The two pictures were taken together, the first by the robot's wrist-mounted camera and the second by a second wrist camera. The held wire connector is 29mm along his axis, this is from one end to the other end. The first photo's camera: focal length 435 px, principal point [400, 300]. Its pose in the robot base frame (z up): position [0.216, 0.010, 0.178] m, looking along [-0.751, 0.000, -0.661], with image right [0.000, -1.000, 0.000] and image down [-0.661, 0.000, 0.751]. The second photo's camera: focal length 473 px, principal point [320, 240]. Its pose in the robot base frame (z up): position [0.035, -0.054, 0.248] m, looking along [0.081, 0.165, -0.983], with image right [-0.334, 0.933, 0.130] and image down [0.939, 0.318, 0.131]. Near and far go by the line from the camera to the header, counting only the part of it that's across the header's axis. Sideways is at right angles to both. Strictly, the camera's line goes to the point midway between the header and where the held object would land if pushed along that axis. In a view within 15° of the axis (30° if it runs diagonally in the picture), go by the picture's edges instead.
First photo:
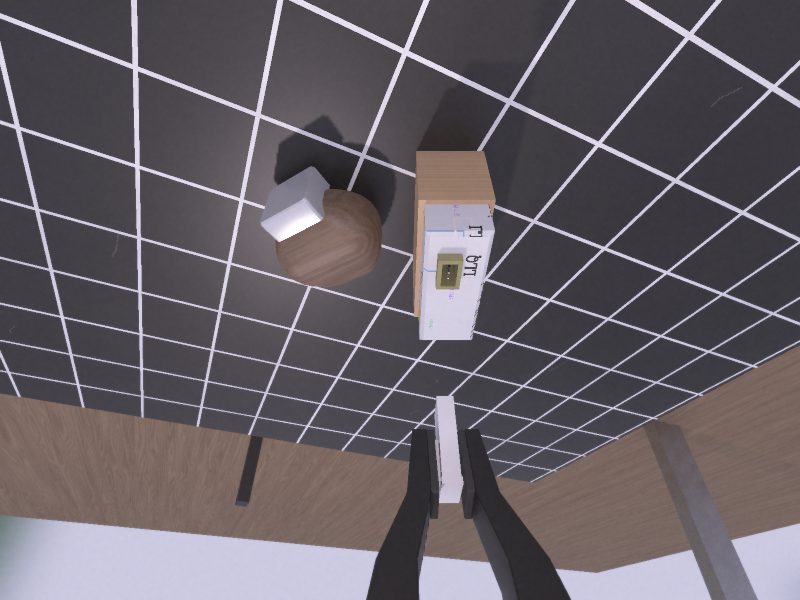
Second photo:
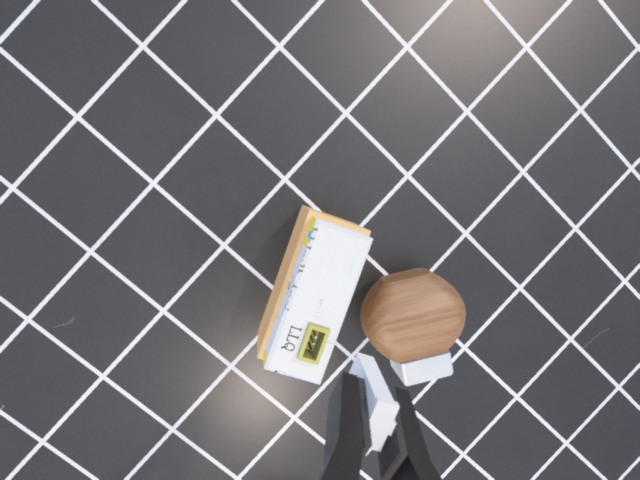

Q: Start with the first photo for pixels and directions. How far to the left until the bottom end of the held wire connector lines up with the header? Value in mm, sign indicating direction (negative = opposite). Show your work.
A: Tip at [443, 405], header at [449, 275]
Gap along the axis ≈ 50.0 mm
Pushed straight in, it lands at [435, 295]
Its miss has a component of 15.3 px to the left
Scale that way ≈ 2.49 px/mm
Offset = 15.3 / 2.49 = 6.1 mm
So: -6.1

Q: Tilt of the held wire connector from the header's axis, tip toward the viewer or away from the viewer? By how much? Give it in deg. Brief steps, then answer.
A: If it were straight, the held wire connector would be seen about 62° from end-on
It's seen about 57° from end-on
Its tail end leans 62 - 57 = 5° toward the viewer, so its tip points away from the viewer
So: away, 5 deg

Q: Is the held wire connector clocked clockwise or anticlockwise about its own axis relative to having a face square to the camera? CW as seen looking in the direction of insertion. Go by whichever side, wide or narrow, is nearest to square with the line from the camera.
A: clockwise

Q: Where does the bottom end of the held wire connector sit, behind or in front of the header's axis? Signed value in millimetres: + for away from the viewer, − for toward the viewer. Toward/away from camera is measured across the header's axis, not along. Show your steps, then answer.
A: The first photo: tip at [443, 405], header at [449, 275]
The second photo: tip at [358, 371], header at [314, 345]
Let g be the gap along the axis, d the offset away from the first photo's camera, and s the offset to the right in the first photo
s ≈ -6.1 mm
In the first photo it looks 43.2 mm out along the axis: 0.72 g + 0.7 d + 0.02 s = 43.2
In the second photo it looks 12.2 mm out along the axis: 0.36 g - 0.81 d - 0.46 s = 12.2
Solving: g = 49.9 mm, d = 10.6 mm
So: +10.6
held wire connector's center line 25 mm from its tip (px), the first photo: [449, 478]
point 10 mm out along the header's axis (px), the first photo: [451, 294]
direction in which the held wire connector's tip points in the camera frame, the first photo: [0.00, -0.69, 0.72]
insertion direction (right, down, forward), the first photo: [0.00, -0.75, 0.66]
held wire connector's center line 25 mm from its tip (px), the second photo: [375, 416]
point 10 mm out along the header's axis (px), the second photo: [316, 353]
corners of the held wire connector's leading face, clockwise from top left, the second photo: [357, 351], [373, 356], [359, 389], [343, 385]
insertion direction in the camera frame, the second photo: [-0.13, -0.13, 0.98]
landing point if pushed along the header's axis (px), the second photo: [333, 323]

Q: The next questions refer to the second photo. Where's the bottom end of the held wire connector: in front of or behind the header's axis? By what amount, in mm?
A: in front, 5.5 mm

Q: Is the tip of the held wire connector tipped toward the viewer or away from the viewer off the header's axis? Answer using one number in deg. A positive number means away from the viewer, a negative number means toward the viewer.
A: -4
